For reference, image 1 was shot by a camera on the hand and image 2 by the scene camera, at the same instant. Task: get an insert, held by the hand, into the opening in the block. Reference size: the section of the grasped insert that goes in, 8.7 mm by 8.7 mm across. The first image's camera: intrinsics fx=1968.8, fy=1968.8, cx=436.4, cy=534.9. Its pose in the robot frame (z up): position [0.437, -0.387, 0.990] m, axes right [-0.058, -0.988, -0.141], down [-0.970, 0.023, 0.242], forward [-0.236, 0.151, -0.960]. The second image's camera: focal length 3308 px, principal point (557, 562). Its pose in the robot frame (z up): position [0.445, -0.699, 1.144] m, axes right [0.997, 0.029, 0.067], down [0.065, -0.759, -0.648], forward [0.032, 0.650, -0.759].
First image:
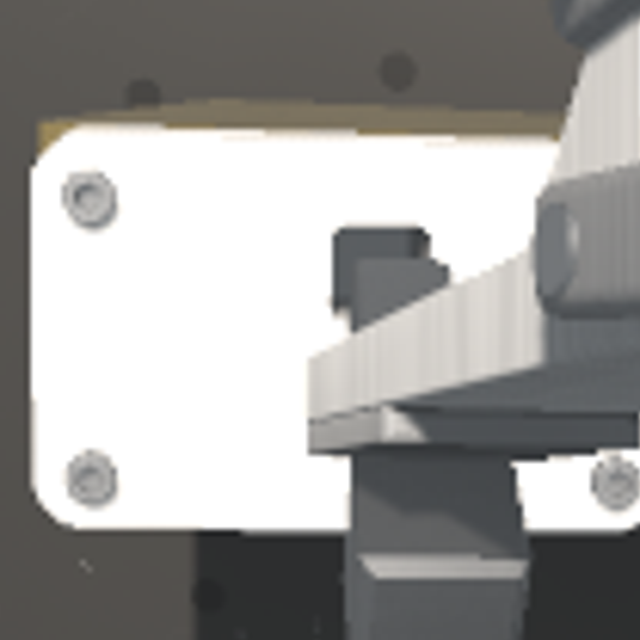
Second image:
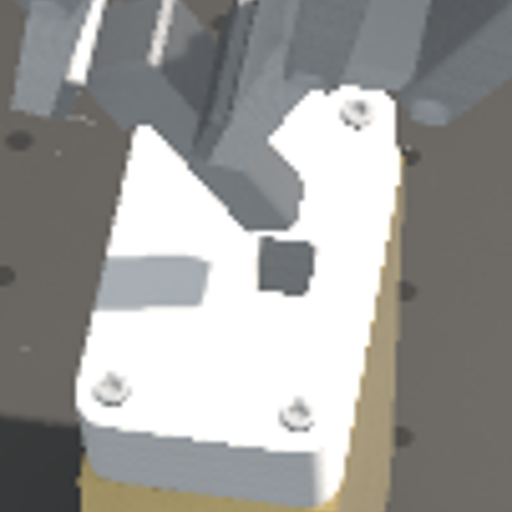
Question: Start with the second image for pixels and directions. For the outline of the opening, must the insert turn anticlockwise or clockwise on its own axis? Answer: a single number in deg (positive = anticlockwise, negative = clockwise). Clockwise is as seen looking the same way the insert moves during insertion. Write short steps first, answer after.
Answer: Across its leading end, its midline runs from (249, 210) to (303, 204)
Matched to the opening, that would run from (249, 210) to (303, 204)
So it's rolled about 0°
=> 0

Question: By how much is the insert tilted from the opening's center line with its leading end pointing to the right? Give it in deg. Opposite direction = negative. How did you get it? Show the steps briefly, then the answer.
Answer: Leading end at (276, 207)
30 mm back along its center line: (171, 87)
If it were straight, that would be at (265, 90)
The difference has a component of 94.5 px to the left
At about 7.52 px/mm, that's 94.5 / 7.52 = 12.6 mm
Its back end leans asin(12.6 / 30) = 25° that way, so its leading end points to the right
=> 25

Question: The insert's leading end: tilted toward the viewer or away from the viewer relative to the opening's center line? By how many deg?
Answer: toward, 8°
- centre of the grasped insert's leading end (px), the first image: (398, 299)
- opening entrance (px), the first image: (380, 274)
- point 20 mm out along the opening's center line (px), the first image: (403, 303)
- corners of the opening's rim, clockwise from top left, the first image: (332, 223), (431, 225), (428, 324), (330, 322)
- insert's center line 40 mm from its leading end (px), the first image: (437, 605)
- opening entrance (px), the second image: (282, 266)
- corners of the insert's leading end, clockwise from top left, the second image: (255, 185), (308, 178), (297, 230), (244, 236)
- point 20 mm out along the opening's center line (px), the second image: (276, 194)
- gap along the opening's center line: 16.4 mm
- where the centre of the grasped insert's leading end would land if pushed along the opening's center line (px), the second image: (281, 265)
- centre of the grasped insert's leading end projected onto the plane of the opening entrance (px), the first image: (380, 275)
